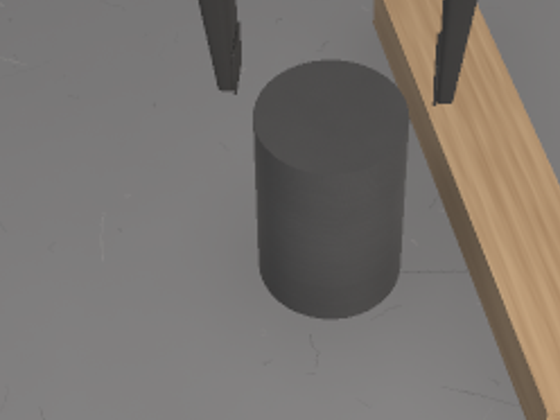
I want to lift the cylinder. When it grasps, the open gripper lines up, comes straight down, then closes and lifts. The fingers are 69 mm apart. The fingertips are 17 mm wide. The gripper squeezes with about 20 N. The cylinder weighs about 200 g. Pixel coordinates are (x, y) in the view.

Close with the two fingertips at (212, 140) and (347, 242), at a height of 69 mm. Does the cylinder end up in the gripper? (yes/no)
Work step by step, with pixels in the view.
Way in: clear.
The fingers overlap it by 17 mm from their tips.
They meet a corner or a slope.
That's too steep for friction to hold.
Answer: no
